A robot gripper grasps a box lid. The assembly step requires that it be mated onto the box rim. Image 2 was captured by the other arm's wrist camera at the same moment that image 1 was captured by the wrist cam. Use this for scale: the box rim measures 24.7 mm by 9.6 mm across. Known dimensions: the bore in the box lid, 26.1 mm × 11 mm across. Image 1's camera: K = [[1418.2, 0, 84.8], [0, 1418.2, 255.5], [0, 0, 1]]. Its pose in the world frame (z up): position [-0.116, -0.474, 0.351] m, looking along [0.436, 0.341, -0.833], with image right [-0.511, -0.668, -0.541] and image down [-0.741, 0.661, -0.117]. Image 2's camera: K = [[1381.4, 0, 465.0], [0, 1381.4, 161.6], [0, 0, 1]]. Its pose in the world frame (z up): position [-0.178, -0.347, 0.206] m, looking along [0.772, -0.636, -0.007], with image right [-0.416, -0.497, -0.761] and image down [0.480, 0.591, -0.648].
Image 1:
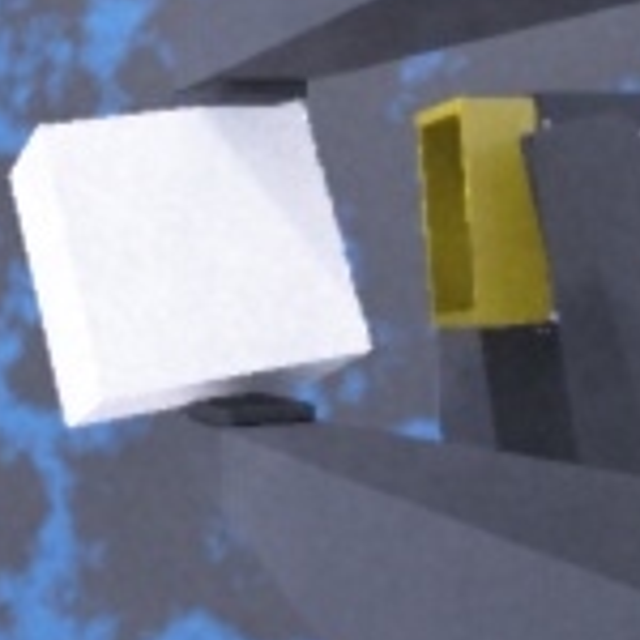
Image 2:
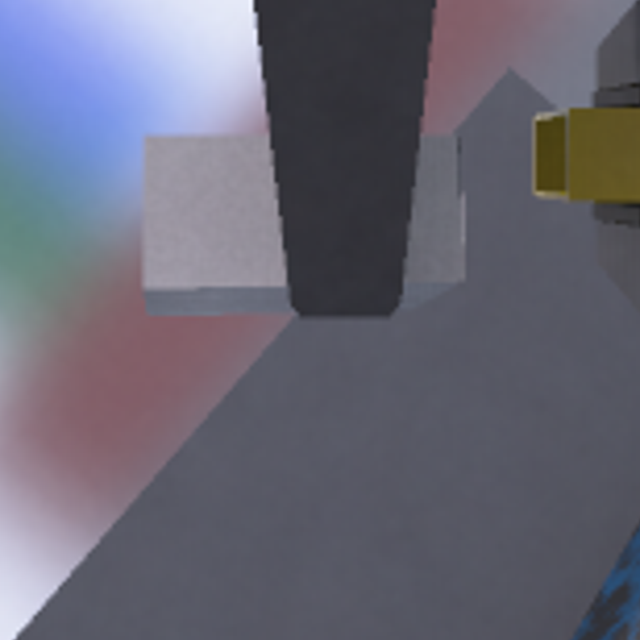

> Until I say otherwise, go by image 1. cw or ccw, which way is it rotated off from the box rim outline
ccw

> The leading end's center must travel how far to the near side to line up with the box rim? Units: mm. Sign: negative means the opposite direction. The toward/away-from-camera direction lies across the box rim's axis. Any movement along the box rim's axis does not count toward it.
7.9

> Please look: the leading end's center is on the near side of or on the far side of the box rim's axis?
far side

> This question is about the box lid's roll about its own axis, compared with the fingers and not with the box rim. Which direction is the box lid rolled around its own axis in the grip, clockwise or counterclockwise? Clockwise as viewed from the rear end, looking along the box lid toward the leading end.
counterclockwise

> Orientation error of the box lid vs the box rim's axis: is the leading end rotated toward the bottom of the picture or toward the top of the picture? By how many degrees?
7° up

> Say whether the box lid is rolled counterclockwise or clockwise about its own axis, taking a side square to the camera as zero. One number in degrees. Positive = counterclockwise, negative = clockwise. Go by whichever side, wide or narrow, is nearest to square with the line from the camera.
14

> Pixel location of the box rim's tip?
(446,215)

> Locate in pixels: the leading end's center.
(310,239)

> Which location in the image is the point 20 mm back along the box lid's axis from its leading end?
(147,265)

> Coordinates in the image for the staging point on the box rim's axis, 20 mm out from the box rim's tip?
(282,217)

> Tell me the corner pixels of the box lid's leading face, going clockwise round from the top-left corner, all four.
(301,94), (373,349), (319,379), (254,143)

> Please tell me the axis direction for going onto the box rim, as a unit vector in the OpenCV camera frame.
[0.96, -0.02, 0.29]

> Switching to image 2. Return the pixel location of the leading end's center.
(435,229)

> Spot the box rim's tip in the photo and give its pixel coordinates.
(550,155)

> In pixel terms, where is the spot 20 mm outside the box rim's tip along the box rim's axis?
(369,155)

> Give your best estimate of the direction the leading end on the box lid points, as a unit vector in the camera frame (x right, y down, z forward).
[0.98, 0.00, 0.21]

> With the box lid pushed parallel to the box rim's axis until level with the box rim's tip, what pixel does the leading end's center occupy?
(552,229)

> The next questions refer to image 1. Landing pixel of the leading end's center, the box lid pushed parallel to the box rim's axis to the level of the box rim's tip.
(410,237)
